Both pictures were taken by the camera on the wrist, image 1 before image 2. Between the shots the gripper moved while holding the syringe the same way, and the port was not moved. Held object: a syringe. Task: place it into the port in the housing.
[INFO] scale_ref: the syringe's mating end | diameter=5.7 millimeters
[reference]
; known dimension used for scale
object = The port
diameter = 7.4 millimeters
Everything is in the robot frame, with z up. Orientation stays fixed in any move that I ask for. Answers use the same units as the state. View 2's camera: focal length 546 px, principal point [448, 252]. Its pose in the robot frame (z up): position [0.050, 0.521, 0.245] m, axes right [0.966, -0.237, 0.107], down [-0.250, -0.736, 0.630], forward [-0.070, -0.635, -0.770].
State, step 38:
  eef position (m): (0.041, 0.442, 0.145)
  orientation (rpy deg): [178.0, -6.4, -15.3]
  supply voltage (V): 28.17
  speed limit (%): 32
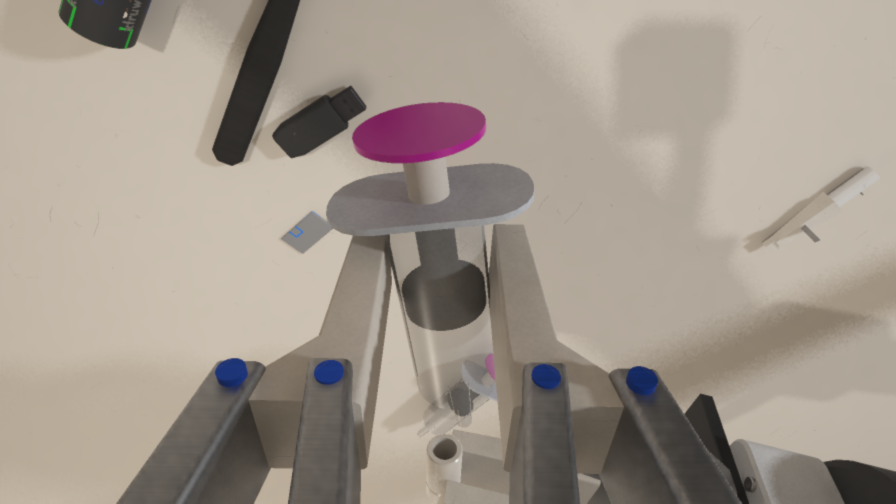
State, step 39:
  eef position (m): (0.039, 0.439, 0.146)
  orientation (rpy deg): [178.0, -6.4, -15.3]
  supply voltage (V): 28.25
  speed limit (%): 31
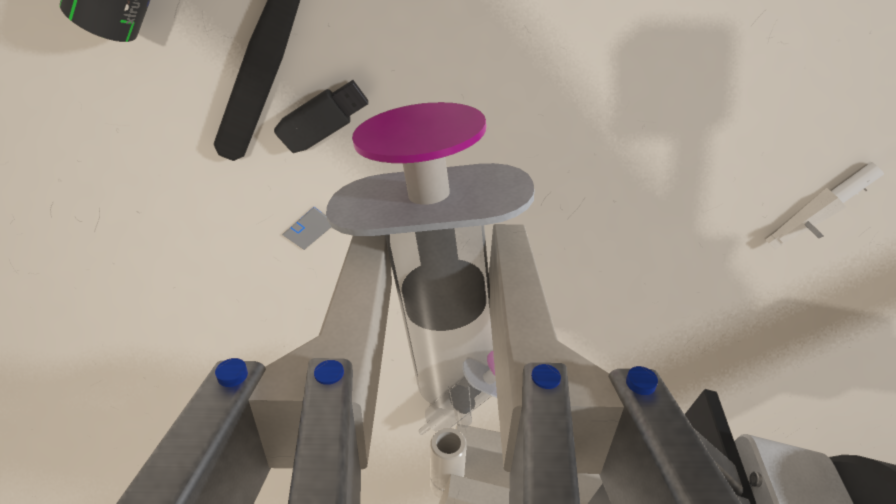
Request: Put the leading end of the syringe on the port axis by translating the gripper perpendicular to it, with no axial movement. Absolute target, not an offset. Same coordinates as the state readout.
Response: (0.035, 0.440, 0.146)

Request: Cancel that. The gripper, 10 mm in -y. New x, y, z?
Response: (0.039, 0.429, 0.146)

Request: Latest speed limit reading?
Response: 31%

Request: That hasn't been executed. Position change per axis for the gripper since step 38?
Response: (-0.002, -0.003, 0.001)
